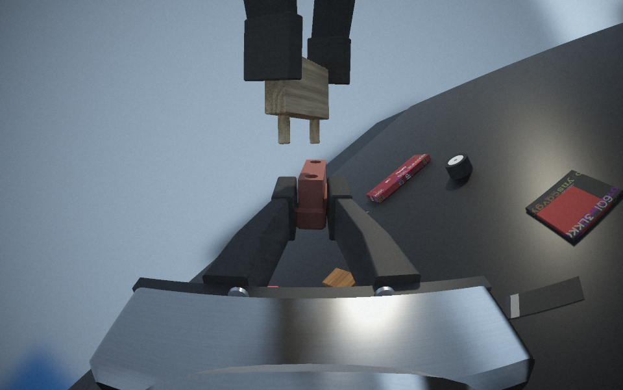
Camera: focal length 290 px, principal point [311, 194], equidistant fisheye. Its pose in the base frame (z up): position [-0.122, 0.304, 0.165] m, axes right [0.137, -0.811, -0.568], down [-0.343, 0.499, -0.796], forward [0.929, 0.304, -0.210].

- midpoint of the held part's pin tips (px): [300, 143]
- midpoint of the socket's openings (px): [313, 168]
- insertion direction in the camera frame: [0.00, 0.94, 0.35]
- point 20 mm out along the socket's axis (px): [313, 128]
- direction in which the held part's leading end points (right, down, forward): [0.01, 0.99, 0.17]
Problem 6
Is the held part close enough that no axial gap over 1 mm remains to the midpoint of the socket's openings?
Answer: no
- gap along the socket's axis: 14 mm
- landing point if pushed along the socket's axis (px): [301, 173]
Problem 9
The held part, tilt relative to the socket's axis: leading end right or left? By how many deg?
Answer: 0°
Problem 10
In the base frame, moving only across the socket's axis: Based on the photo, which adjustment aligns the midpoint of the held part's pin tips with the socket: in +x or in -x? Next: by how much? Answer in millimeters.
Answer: +x, 10 mm
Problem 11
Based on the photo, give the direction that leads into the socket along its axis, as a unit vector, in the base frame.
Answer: [0.00, 0.57, -0.82]
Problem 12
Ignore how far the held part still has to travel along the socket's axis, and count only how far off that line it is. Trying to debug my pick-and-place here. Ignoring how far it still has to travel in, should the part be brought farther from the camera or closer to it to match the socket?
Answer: Farther
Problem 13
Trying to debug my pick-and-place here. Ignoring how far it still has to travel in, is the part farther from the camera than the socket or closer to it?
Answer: Closer
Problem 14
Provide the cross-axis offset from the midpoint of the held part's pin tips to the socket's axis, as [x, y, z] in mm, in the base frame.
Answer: [10.0, -3.7, -2.6]
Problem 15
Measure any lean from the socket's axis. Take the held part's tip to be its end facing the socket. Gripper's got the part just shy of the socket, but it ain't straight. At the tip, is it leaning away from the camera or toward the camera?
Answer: Toward
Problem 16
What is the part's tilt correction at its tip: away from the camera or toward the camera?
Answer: The tip needs 10° away from the camera.
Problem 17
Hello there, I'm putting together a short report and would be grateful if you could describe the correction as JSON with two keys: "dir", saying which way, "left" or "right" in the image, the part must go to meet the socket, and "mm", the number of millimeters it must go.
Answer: {"dir": "right", "mm": 6}
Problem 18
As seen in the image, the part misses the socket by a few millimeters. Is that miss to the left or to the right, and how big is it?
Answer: To the left, 6 mm
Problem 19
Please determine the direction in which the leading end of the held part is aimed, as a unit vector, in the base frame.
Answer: [-0.18, 0.53, -0.83]
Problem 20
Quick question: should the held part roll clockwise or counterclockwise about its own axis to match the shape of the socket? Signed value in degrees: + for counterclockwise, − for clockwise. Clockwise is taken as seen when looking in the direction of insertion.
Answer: +23
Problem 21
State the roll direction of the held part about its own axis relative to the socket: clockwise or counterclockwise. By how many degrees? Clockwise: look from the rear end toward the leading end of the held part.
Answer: clockwise, 23°
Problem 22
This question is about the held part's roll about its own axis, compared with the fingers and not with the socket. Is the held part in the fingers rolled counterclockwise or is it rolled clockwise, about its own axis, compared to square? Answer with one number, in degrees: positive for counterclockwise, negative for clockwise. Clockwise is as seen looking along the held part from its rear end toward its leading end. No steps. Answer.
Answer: 0
